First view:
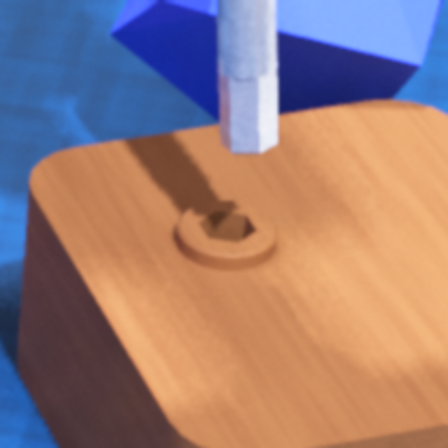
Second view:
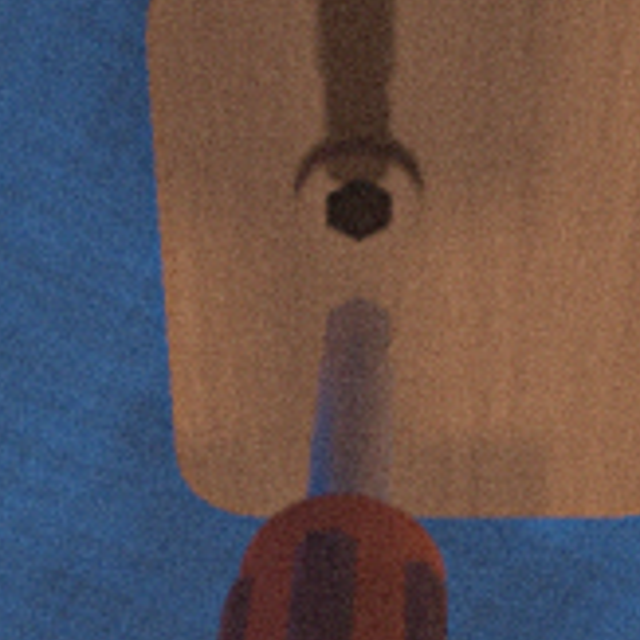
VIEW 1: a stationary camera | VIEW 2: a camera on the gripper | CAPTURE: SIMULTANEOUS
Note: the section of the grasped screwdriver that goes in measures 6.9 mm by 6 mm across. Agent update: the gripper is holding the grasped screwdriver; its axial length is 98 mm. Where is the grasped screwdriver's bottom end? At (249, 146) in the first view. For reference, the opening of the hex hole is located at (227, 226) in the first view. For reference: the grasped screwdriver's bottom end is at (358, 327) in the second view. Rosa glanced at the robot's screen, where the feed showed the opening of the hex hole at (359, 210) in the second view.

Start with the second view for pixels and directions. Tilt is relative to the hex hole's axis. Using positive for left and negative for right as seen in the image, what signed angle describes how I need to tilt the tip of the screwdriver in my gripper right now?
2°
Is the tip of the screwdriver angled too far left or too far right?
Too far right
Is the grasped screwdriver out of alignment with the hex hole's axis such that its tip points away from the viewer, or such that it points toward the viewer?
away
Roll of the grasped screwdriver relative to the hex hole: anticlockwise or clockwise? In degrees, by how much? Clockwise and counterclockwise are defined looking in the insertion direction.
0 degrees
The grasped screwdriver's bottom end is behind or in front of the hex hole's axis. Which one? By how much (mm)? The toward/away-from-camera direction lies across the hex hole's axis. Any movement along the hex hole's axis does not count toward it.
behind, 3.6 mm
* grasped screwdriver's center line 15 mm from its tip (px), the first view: (246, 28)
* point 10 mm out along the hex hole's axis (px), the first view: (235, 159)
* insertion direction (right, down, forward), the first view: [0.03, 0.74, 0.67]
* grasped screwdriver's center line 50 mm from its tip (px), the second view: (341, 595)
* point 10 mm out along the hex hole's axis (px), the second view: (360, 269)
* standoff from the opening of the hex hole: 14.1 mm
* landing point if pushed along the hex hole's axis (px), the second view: (357, 241)
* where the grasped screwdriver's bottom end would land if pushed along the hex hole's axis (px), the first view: (237, 242)
